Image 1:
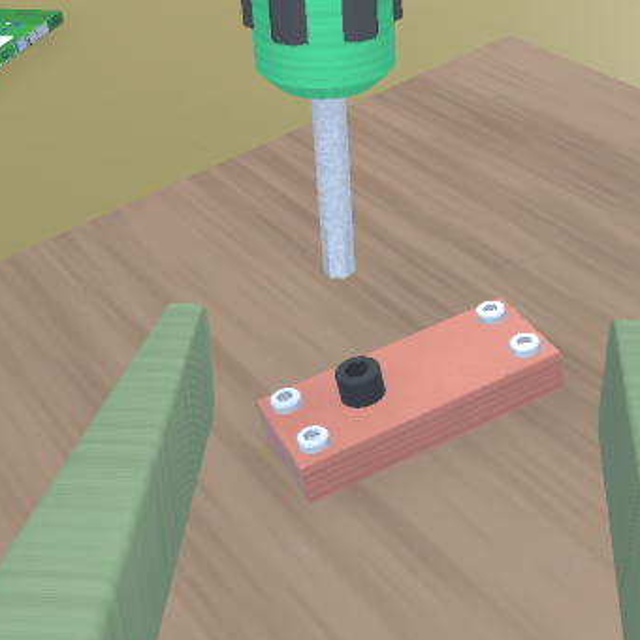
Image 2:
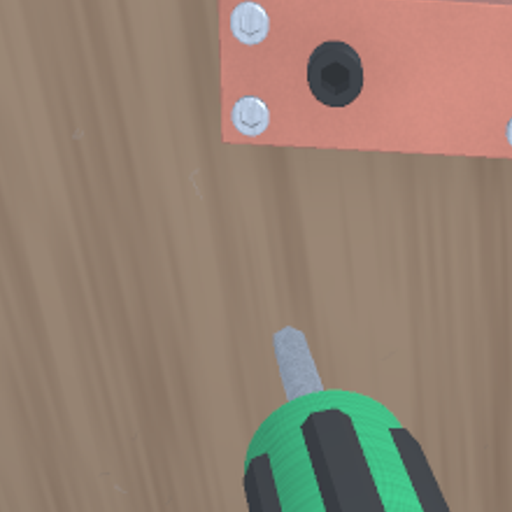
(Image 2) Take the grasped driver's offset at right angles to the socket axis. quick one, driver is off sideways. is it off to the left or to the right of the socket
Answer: to the left
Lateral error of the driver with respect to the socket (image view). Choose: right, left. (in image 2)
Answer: Left
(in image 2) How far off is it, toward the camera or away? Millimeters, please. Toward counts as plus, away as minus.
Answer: -30 mm
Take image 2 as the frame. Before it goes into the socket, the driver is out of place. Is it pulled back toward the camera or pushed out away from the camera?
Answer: Pushed out
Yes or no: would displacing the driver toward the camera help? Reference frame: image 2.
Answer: Yes
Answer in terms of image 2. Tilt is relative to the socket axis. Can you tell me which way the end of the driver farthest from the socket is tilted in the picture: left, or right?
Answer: Right
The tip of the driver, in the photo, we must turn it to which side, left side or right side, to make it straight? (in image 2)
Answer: right
